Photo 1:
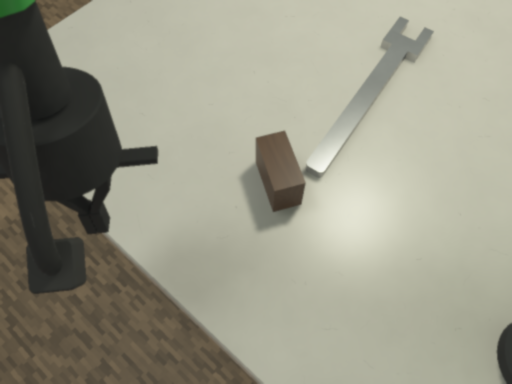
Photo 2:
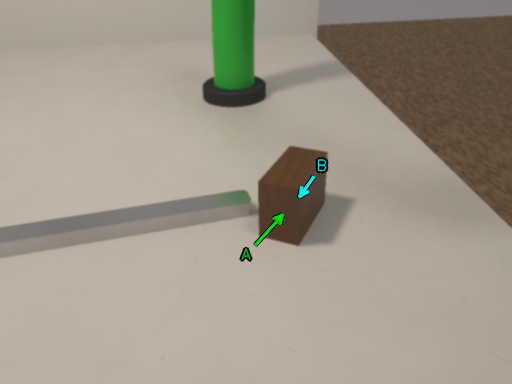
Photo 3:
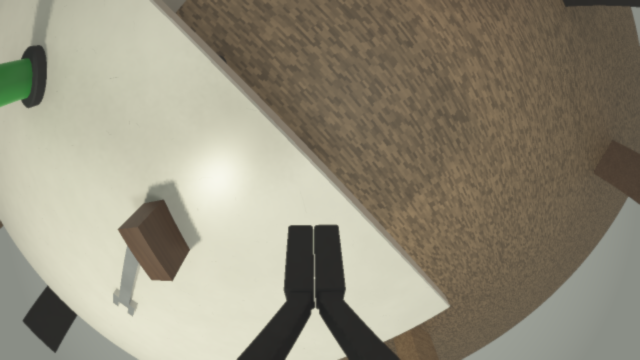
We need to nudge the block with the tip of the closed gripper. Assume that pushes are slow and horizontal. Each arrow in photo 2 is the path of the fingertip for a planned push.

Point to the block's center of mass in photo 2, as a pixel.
[294, 193]
